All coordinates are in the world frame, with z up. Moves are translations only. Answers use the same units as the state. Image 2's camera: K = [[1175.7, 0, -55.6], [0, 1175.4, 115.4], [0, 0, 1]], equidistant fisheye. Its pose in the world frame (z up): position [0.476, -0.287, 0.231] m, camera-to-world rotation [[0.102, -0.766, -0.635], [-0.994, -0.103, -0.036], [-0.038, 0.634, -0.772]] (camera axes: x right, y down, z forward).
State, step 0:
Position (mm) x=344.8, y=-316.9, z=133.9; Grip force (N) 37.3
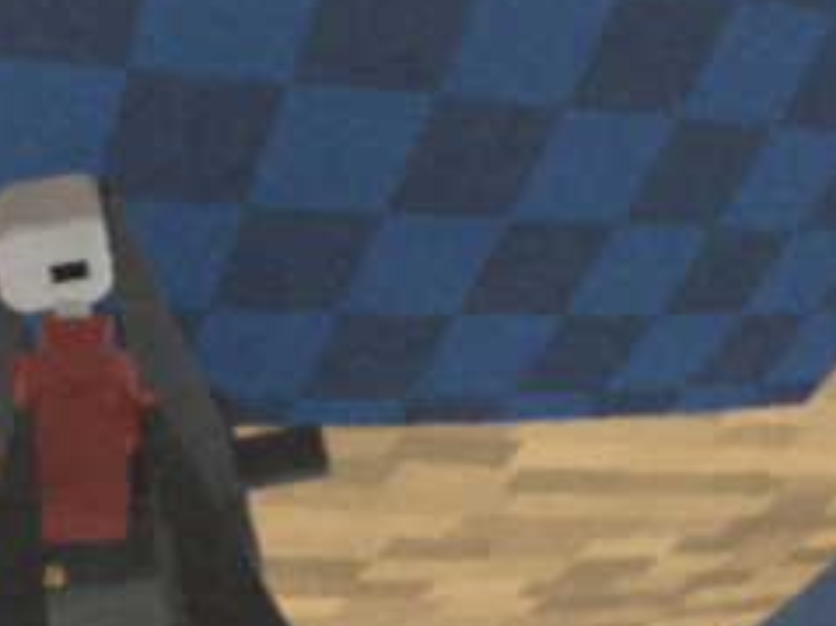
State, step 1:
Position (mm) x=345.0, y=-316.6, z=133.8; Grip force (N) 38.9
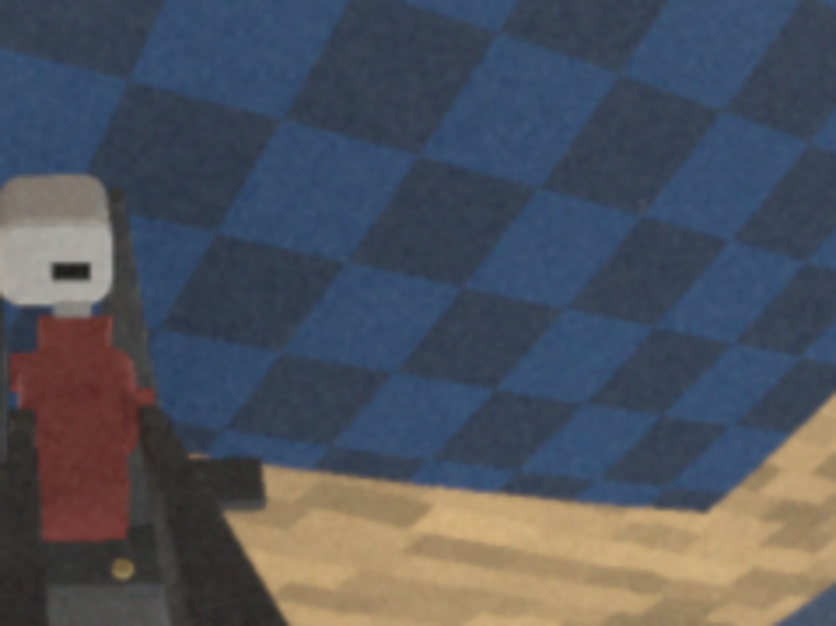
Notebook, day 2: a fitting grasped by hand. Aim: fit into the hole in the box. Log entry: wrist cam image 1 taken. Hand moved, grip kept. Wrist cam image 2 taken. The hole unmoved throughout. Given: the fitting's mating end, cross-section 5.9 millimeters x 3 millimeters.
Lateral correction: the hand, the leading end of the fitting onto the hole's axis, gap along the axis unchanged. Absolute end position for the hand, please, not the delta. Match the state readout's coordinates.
x=346.5, y=-316.4, z=133.3
